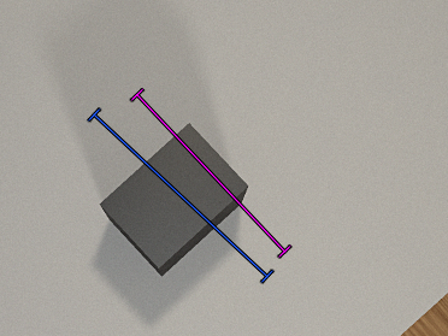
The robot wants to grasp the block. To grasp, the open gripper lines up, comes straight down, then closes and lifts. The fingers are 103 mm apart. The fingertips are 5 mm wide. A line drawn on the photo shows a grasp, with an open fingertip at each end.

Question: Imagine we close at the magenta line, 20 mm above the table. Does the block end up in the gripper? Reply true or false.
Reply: true
